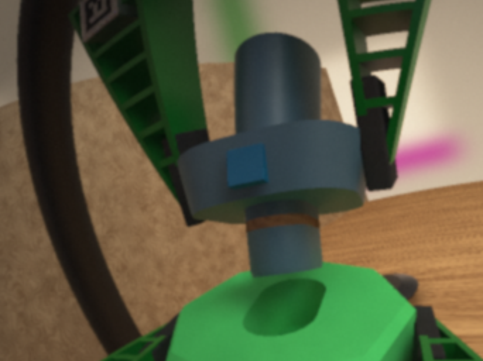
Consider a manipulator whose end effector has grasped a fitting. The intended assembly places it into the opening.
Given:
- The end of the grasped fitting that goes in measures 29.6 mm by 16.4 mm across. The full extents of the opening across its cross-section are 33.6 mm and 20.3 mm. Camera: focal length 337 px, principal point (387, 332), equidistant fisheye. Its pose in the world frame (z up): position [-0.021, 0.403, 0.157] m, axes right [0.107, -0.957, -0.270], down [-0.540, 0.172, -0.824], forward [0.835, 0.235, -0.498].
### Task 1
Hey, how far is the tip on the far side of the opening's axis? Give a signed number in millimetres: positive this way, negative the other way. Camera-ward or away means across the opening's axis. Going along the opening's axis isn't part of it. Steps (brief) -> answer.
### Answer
Tip at (289, 271), opening at (286, 303)
Gap along the axis ≈ 8.1 mm
Pushed straight in, it lands at (293, 298)
Its miss has a component of 3.7 px to the far side
Scale that way ≈ 1.56 px/mm
Offset = 3.7 / 1.56 = 2.4 mm
Answer: 2.4
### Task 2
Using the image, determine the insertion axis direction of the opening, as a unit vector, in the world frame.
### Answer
[0.00, 0.27, -0.96]
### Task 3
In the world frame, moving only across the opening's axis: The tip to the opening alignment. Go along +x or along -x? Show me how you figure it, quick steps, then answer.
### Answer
Move right ≈ -2.2 mm, along [0.42, -0.87, -0.25]
Move to the far side ≈ -2.3 mm, along [0.91, 0.40, 0.11]
x: -2.2 × 0.42 + -2.3 × 0.91 = -3.0 mm
Answer: -x
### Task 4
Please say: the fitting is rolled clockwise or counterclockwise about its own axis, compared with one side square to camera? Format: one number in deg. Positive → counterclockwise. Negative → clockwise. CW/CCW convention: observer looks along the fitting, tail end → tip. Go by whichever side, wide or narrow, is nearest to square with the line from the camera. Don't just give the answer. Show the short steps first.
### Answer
Across its tip, its midline runs from (263, 275) to (317, 268)
Square to the camera, that would run from (261, 275) to (317, 268)
So it's rolled about 17° clockwise
Answer: -17
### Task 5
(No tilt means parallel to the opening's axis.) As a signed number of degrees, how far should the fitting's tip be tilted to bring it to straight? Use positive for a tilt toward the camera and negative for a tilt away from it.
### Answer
-20°
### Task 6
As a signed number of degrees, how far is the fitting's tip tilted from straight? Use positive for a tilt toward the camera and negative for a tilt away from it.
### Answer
+20°
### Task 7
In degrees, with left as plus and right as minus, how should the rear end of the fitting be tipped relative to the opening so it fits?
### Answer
+2°
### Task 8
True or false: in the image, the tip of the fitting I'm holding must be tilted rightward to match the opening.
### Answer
True
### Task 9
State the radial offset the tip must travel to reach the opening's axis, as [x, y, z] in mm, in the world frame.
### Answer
[-3.1, 1.0, 0.3]
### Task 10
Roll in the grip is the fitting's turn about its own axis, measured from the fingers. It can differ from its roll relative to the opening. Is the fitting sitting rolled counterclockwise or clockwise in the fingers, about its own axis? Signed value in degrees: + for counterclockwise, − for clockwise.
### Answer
9
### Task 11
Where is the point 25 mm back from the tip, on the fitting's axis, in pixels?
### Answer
(282, 182)
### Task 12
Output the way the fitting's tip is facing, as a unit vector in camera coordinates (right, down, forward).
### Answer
[0.08, 0.97, 0.23]
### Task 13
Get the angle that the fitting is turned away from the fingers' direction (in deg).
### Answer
22
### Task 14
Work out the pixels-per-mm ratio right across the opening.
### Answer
3.6
